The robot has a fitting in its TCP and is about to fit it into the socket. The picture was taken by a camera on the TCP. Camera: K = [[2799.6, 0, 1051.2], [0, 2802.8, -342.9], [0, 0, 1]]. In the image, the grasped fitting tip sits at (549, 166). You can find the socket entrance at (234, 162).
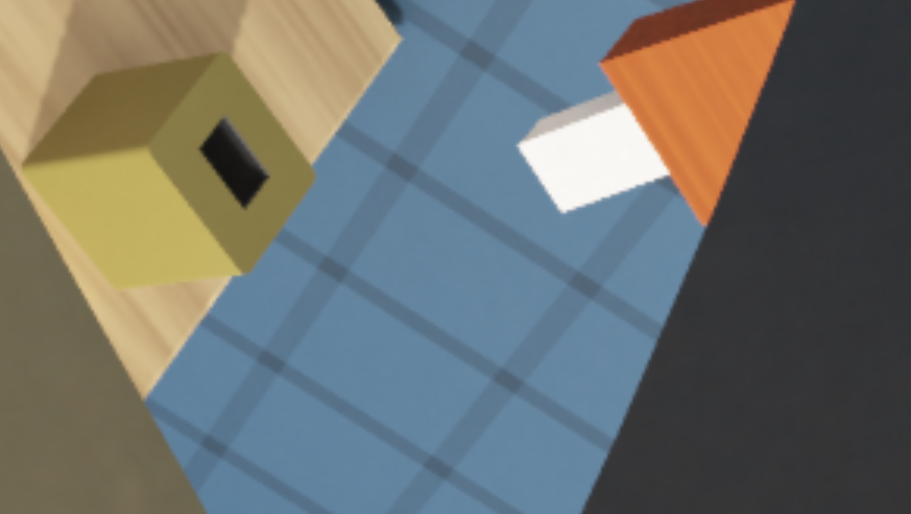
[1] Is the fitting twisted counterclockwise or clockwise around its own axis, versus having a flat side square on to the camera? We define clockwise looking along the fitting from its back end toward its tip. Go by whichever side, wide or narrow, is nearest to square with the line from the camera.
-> counterclockwise
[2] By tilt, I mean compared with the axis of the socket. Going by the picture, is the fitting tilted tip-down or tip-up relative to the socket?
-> tip-down
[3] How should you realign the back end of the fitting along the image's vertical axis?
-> Tilt it down
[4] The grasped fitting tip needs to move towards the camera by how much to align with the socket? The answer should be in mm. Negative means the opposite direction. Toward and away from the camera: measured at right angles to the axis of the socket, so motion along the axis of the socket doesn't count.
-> -2.5
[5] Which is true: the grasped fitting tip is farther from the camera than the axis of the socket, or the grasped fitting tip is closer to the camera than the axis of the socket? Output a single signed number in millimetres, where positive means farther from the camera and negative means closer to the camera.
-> -2.5
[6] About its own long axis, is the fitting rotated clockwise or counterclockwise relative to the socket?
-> clockwise
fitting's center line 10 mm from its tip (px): (717, 104)
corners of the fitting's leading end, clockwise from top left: (537, 120), (580, 187), (561, 212), (517, 145)
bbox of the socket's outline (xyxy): [200, 117, 268, 207]
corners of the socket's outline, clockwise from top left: (224, 117), (268, 175), (244, 207), (200, 149)
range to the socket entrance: 15.0 cm
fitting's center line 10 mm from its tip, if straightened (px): (722, 142)
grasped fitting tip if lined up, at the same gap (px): (578, 111)
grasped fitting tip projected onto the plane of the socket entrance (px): (201, 213)
